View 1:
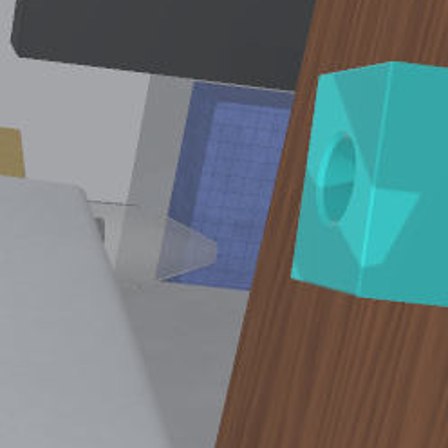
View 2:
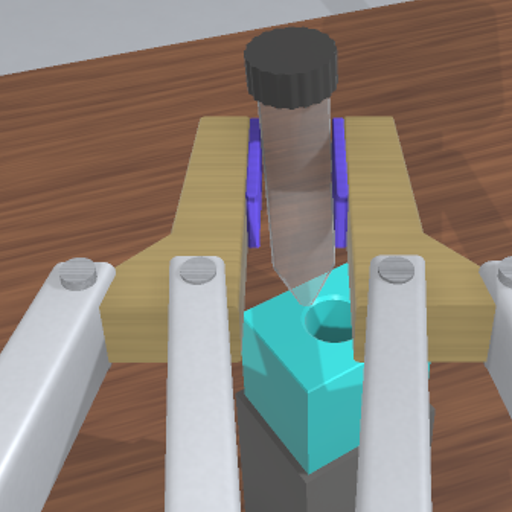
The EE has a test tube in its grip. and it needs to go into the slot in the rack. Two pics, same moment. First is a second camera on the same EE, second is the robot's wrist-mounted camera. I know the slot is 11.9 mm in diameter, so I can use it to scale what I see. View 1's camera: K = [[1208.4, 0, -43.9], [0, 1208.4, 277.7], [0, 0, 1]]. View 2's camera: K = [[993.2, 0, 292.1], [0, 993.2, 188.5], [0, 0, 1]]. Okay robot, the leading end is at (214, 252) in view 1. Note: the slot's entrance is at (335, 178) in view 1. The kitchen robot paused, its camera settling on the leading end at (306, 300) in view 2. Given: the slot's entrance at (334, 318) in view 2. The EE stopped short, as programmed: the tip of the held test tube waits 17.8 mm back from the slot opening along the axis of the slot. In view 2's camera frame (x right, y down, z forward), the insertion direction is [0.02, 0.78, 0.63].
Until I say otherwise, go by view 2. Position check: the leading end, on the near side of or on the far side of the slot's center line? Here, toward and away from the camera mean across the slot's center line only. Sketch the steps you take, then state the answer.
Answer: View 2: leading end at (306, 300), slot at (334, 318)
View 1: leading end at (214, 252), slot at (335, 178)
Let g be the gap along the axis, d the offset away from view 2's camera, and s the offset to the right in view 2
s ≈ -5.2 mm
In view 2 it looks 3.0 mm out along the axis: 0.69 g + 0.72 d + 0.01 s = 3.0
In view 1 it looks 13.6 mm out along the axis: 0.93 g + 0.31 d - 0.2 s = 13.6
Solving: g = 17.8 mm, d = -12.8 mm
Answer: Near side
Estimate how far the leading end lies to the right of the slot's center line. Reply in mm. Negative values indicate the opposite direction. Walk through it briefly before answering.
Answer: Leading end at (306, 300), slot at (334, 318)
Gap along the axis ≈ 17.8 mm
Pushed straight in, it lands at (307, 367)
Its miss has a component of 26.8 px left
Scale that way ≈ 5.13 px/mm
Offset = 26.8 / 5.13 = 5.2 mm
Answer: -5.2
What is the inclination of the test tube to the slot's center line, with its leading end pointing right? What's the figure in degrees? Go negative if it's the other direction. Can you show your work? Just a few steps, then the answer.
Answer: Leading end at (306, 300)
50 mm back along its center line: (290, 60)
If it were straight, that would be at (303, 60)
The difference has a component of 12.5 px left
At about 6.78 px/mm, that's 12.5 / 6.78 = 1.8 mm
Its back end leans asin(1.8 / 50) = 2° that way, so its leading end points right
Answer: 2
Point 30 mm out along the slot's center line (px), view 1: (122, 153)
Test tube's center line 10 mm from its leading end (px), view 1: (139, 246)
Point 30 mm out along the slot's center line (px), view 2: (335, 202)
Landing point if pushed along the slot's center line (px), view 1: (345, 267)
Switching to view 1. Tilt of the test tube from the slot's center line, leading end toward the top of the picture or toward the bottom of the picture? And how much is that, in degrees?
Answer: Up, 2°
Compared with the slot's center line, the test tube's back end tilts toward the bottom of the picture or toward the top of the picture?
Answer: Down
